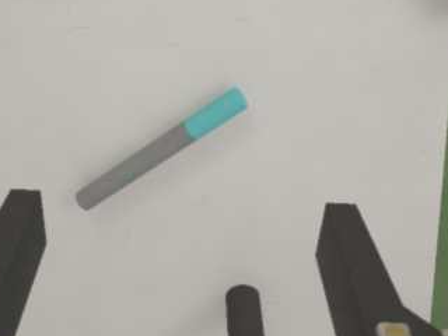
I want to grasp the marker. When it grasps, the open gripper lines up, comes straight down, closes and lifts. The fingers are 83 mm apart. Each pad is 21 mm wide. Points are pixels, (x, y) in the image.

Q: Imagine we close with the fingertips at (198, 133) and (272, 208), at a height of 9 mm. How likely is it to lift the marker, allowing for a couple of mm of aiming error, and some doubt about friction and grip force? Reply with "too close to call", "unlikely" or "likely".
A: unlikely
